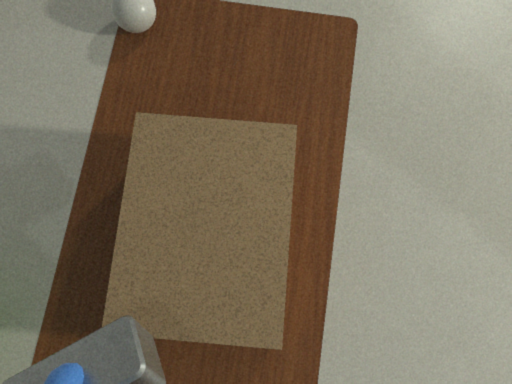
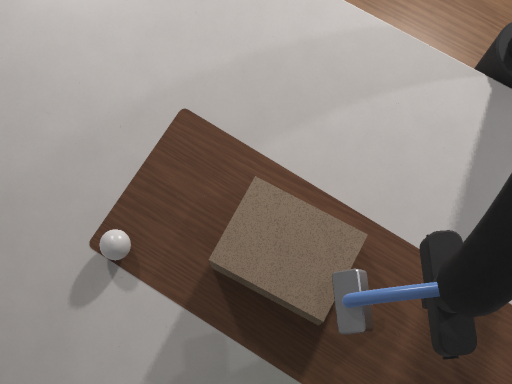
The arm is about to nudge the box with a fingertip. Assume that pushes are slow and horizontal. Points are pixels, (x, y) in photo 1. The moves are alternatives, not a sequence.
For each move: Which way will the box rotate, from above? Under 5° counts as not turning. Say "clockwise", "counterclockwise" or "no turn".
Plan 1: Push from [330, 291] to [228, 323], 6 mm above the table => clockwise
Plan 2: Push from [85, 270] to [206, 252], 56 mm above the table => counterclockwise
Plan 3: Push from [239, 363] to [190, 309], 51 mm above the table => clockwise
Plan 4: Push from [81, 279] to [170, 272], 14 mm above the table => counterclockwise
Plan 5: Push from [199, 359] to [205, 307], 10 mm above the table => no turn
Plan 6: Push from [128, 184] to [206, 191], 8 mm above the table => clockwise
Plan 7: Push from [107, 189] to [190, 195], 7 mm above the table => clockwise
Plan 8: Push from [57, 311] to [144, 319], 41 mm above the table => counterclockwise
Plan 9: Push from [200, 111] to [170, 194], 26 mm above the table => counterclockwise
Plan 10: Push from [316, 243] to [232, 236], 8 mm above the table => no turn
